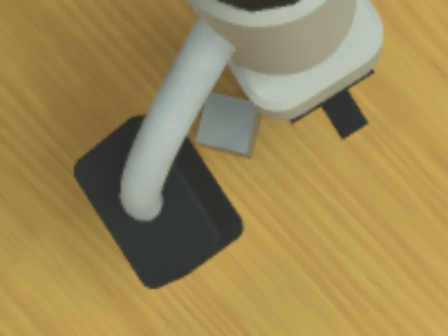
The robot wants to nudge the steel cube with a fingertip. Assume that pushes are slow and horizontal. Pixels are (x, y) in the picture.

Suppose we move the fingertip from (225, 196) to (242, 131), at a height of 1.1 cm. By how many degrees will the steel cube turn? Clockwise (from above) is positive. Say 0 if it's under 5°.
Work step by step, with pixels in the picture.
In the picture, it goes mostly up.
The center of mass is at (230, 125).
The push's line passes right of the center of mass.
Pushing up, right of the center of mass, turns it counterclockwise.
Answer: -21
